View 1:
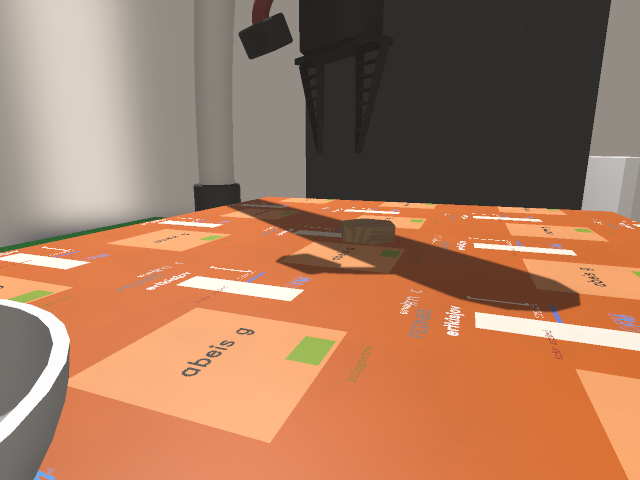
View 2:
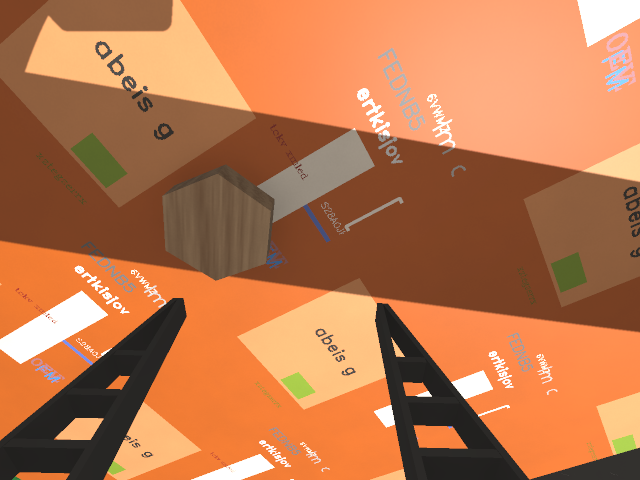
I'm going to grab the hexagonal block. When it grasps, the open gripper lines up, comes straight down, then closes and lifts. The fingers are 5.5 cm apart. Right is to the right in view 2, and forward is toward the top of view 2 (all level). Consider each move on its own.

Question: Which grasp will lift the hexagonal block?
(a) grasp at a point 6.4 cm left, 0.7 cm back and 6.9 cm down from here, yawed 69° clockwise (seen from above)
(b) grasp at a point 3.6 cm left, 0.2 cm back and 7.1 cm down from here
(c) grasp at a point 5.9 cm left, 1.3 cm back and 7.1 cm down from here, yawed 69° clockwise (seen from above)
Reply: (b)

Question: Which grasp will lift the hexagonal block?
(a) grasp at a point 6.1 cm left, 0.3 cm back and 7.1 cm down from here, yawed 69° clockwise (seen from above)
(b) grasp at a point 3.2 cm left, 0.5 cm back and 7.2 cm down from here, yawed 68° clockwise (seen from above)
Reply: (b)

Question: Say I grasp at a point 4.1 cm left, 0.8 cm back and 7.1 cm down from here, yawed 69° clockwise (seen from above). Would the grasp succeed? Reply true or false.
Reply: true

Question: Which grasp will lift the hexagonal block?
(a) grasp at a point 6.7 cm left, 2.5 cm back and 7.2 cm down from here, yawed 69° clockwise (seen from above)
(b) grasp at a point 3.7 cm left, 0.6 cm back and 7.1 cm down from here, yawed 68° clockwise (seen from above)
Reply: (b)
